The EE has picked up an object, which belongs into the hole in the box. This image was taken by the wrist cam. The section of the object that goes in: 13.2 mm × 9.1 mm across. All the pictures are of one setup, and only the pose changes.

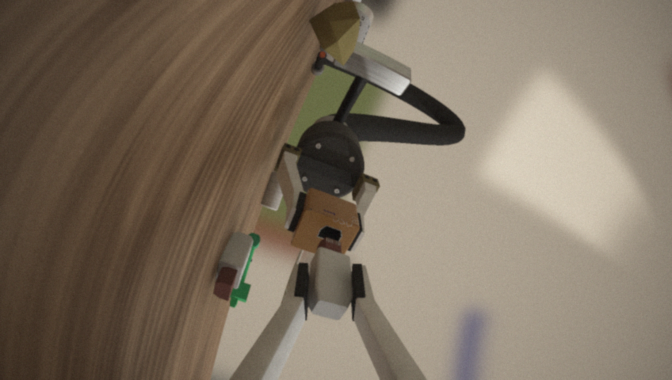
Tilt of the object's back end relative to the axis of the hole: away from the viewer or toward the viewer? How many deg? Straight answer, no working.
0°
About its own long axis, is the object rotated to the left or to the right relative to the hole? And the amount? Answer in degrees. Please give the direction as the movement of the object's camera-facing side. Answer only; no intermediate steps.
0°
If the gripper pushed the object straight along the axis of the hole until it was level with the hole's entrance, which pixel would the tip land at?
(330, 234)

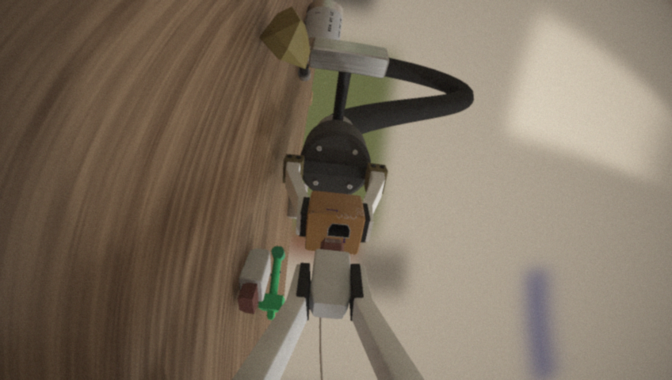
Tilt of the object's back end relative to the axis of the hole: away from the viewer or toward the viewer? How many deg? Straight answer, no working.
Away, 1°
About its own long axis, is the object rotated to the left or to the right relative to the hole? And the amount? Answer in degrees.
0°
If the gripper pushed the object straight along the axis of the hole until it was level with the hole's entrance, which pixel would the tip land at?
(332, 229)

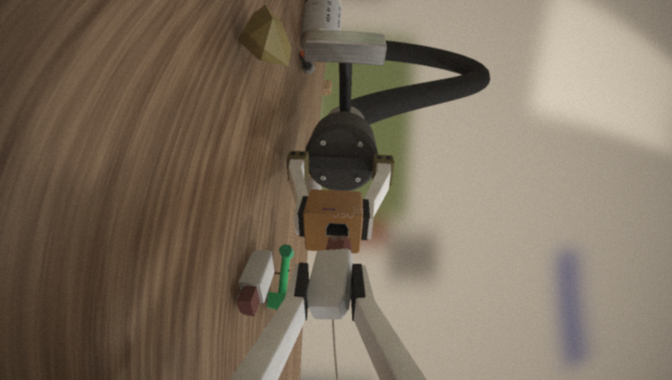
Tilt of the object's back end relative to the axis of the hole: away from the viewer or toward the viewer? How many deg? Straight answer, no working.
Away, 4°
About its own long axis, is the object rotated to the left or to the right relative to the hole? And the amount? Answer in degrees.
Left, 14°
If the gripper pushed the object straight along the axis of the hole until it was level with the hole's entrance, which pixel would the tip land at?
(340, 229)

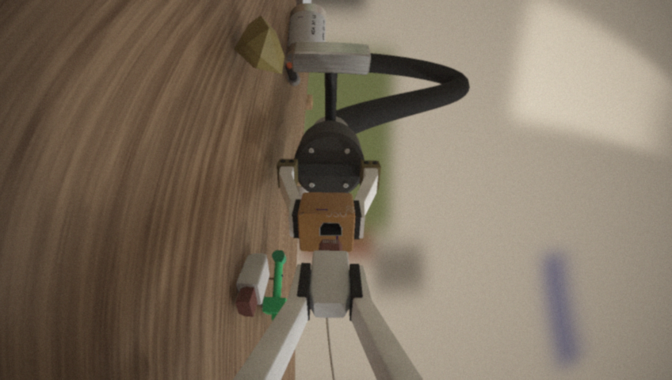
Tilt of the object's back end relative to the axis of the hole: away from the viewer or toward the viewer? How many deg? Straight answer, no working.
0°
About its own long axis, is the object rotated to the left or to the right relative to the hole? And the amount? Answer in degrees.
0°
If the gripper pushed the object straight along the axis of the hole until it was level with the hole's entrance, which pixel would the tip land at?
(330, 229)

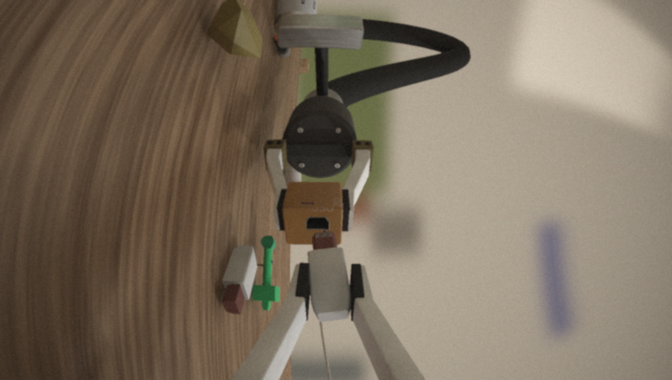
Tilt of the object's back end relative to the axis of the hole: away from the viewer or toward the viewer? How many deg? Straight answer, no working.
Away, 7°
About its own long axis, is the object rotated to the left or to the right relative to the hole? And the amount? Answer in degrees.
Left, 4°
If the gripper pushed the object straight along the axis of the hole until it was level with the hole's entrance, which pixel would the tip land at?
(324, 222)

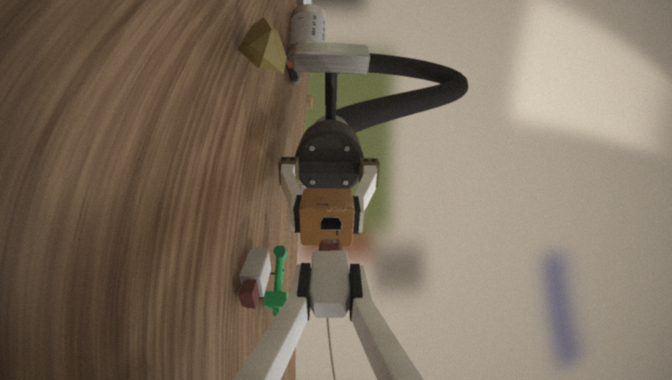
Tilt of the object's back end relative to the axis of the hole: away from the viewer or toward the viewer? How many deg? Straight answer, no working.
0°
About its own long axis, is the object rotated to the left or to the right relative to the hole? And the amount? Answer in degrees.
Left, 2°
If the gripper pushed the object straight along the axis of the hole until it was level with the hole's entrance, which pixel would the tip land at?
(330, 223)
